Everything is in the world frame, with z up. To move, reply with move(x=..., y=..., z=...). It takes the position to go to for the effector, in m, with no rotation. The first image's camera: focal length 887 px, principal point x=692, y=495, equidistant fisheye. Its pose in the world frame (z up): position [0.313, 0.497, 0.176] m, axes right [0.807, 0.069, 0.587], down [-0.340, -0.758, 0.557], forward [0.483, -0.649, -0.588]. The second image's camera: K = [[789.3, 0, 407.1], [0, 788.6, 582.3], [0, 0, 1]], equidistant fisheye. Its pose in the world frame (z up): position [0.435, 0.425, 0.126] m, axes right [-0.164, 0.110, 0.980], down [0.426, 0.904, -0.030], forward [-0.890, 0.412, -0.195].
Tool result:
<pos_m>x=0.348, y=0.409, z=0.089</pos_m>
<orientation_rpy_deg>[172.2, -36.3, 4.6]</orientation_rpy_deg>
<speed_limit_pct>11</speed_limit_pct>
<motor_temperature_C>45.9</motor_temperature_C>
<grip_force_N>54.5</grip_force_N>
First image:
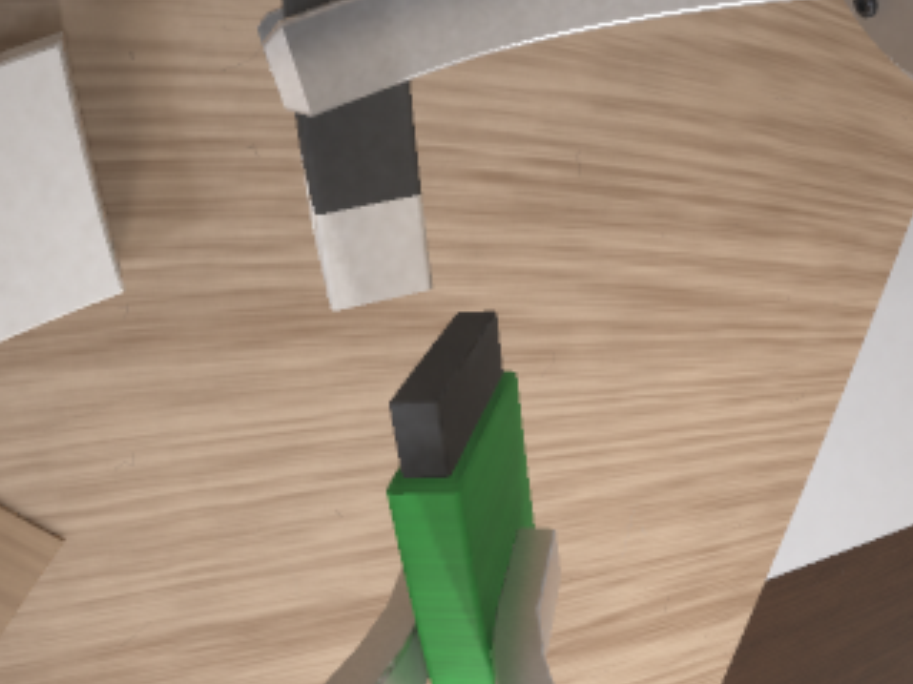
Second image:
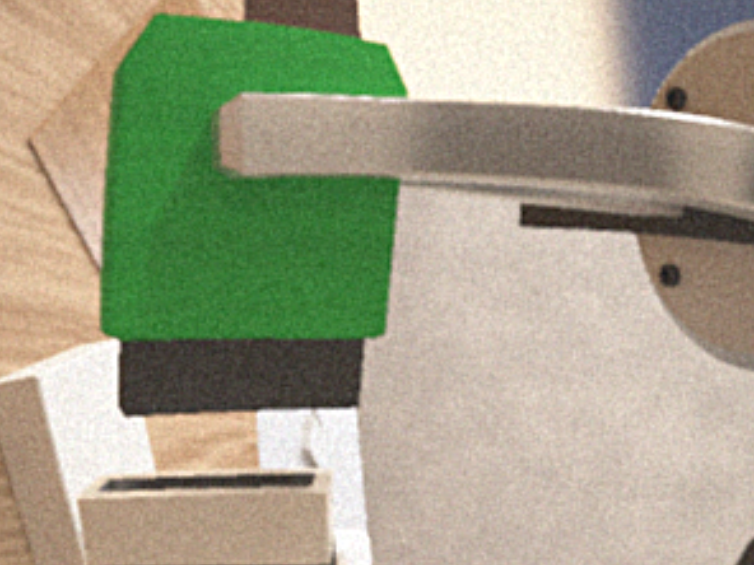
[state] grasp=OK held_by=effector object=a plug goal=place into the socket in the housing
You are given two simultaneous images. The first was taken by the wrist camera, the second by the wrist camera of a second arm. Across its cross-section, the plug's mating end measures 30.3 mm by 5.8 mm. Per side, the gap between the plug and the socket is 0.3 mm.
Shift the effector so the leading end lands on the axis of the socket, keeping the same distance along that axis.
move(x=0.342, y=0.408, z=0.080)
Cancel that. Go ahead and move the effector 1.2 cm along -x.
move(x=0.336, y=0.409, z=0.089)
